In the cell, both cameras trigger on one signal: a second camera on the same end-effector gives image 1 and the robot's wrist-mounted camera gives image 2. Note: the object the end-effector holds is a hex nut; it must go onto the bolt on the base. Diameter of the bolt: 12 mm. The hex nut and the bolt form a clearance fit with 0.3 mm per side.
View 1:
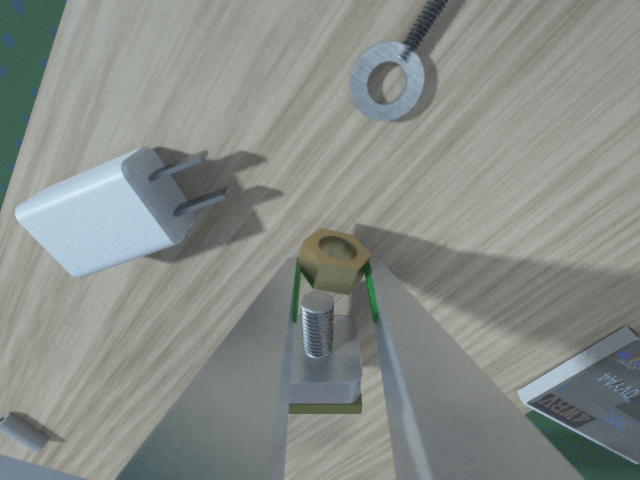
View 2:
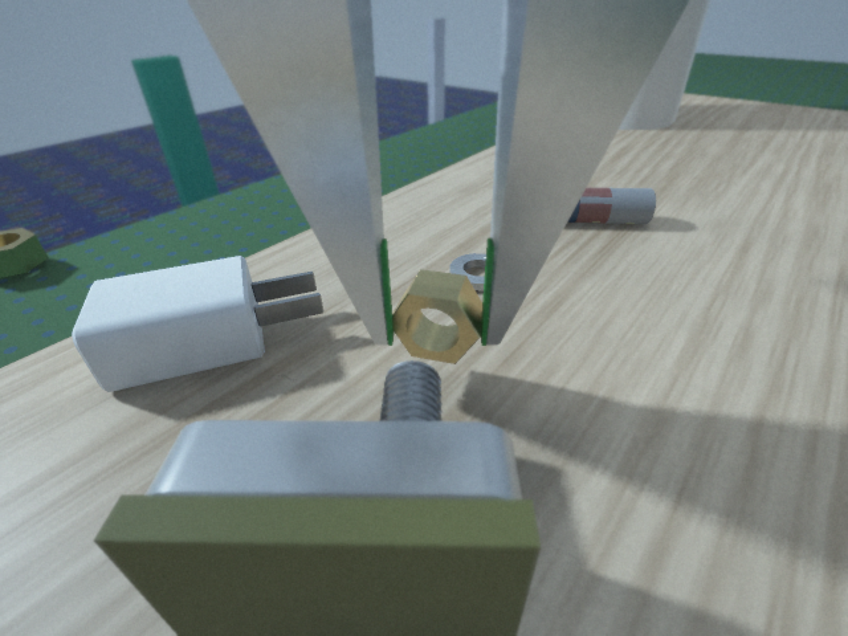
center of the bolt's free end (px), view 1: x=317, y=300
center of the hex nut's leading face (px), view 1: x=329, y=272
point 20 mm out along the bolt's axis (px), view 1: x=317, y=254
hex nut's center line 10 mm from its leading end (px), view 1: x=337, y=248
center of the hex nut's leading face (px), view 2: x=432, y=330
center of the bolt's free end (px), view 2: x=413, y=380
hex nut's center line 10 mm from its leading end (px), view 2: x=442, y=305
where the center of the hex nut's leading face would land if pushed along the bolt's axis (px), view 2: x=431, y=373
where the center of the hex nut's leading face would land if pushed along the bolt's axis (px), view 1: x=328, y=304
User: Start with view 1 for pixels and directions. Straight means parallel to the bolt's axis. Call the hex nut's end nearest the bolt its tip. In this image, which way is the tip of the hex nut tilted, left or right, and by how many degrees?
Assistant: Left, 14 degrees
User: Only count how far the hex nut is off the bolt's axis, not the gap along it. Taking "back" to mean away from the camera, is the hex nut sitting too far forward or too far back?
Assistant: too far forward
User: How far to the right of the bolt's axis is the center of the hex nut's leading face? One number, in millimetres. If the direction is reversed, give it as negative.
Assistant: 4.0
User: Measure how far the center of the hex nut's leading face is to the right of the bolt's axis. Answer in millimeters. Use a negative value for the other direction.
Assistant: 4.0
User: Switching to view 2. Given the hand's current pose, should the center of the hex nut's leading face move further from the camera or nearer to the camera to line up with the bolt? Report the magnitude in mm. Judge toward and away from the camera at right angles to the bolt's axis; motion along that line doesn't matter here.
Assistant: further, 2.2 mm
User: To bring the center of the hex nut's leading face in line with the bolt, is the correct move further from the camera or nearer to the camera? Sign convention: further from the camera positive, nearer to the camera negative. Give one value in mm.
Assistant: 2.2
